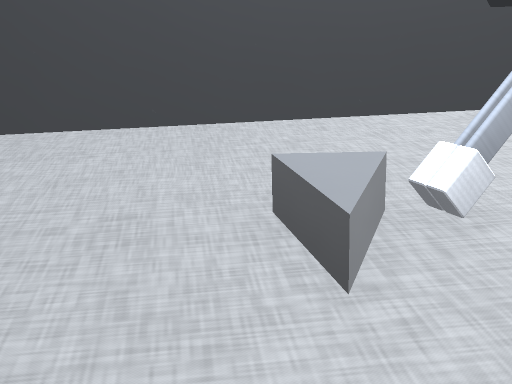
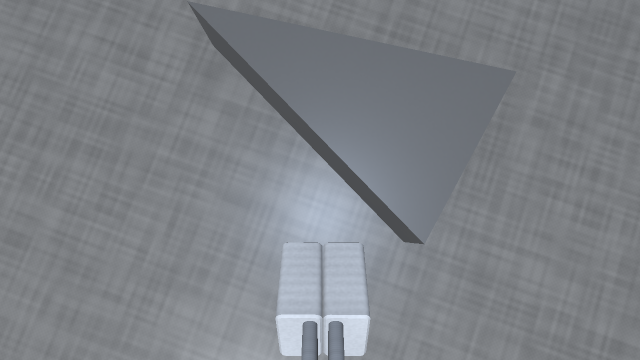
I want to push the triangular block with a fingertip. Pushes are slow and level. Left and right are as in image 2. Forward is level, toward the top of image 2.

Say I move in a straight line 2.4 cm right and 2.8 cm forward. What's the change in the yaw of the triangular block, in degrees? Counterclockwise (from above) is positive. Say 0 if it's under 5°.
36

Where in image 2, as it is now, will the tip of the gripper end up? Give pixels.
(412, 155)

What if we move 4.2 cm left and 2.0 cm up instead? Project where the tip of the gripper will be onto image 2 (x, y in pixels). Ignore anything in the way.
(124, 269)

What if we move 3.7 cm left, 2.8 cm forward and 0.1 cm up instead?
(180, 154)
